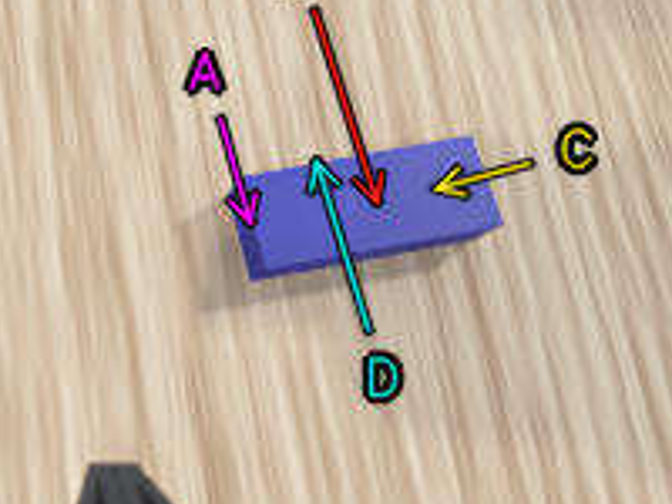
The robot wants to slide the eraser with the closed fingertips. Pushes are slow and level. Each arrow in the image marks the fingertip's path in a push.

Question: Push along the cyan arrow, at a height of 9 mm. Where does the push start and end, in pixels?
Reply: From (369, 331) to (316, 161)

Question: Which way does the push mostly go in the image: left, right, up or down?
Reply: up

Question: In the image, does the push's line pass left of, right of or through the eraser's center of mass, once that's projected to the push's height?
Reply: Left of it

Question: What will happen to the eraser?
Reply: It slides, and turns clockwise by about 45° (seen from above).
